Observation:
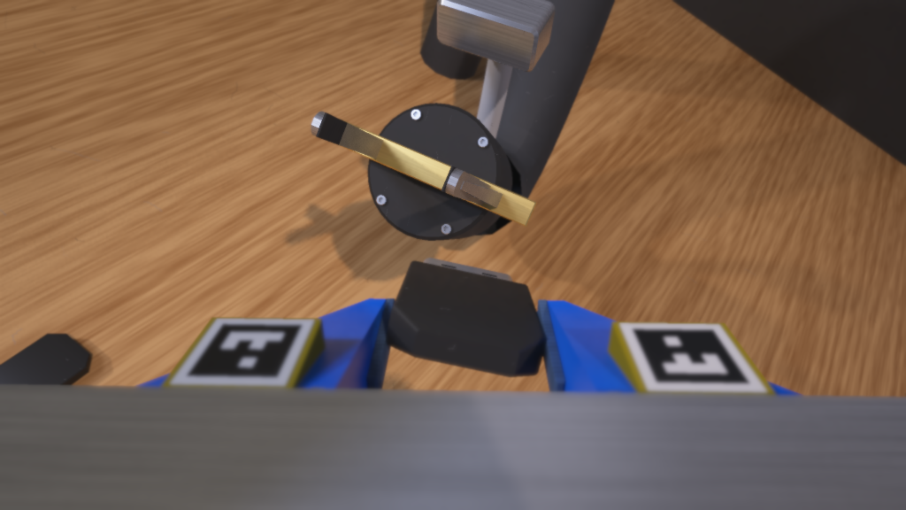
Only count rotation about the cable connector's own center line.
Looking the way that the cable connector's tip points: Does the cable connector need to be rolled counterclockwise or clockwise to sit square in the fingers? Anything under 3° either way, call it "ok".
counterclockwise

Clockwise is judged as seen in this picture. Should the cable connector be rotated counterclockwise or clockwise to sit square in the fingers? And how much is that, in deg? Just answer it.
counterclockwise, 12.0°
